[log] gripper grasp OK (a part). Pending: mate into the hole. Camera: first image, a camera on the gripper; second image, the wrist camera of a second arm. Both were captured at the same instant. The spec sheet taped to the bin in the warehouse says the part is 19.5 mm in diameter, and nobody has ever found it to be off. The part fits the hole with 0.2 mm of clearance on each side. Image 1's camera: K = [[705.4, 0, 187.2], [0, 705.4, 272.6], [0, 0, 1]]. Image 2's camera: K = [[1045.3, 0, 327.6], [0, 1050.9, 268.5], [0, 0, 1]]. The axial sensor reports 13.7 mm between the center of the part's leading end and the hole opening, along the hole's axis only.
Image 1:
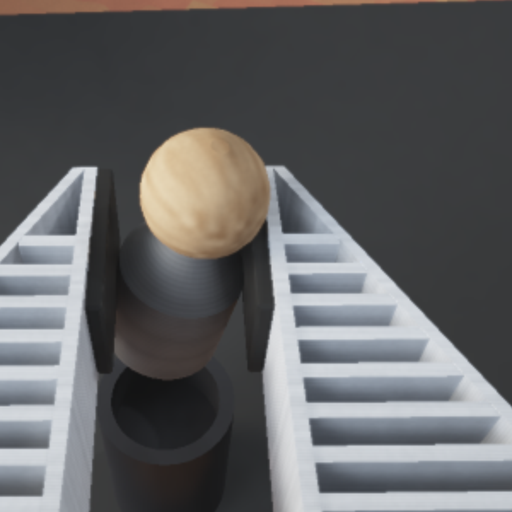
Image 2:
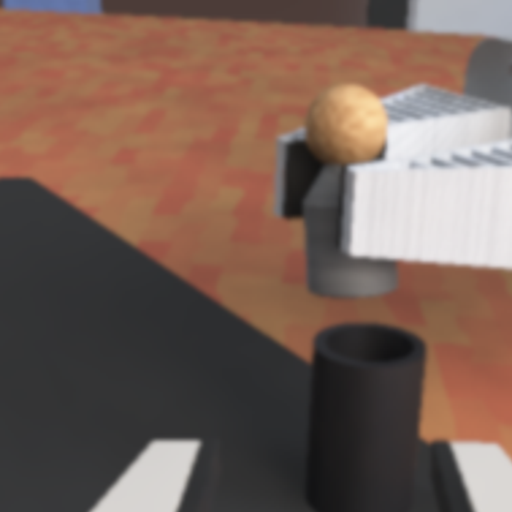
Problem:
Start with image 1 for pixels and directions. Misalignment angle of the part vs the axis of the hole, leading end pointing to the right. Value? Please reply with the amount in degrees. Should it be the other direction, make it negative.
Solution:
-11
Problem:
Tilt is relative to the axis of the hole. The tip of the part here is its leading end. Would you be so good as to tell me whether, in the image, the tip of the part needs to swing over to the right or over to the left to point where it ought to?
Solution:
It needs to swing 11° over to the right.
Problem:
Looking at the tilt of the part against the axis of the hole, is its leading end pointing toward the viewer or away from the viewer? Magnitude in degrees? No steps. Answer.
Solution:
1° away
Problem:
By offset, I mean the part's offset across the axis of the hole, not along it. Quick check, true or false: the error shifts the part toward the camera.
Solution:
False
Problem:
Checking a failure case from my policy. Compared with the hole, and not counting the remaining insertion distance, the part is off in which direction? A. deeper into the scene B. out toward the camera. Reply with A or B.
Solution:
A
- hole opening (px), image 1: (165, 398)
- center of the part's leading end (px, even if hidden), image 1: (162, 330)
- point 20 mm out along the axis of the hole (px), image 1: (163, 339)
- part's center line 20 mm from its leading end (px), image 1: (184, 259)
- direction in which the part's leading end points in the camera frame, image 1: [-0.20, 0.60, 0.78]
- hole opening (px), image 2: (370, 343)
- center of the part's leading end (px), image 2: (352, 289)
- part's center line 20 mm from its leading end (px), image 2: (348, 195)
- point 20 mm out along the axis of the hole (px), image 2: (376, 257)
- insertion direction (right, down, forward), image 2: [-0.05, 0.94, 0.33]
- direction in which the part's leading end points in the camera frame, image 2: [0.04, 0.99, 0.16]
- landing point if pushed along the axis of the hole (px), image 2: (348, 348)
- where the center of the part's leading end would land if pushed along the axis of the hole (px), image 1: (163, 370)
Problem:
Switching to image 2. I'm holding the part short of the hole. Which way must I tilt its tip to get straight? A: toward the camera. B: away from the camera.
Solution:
B
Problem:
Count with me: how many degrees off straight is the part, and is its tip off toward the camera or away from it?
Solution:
9 degrees, toward the camera.
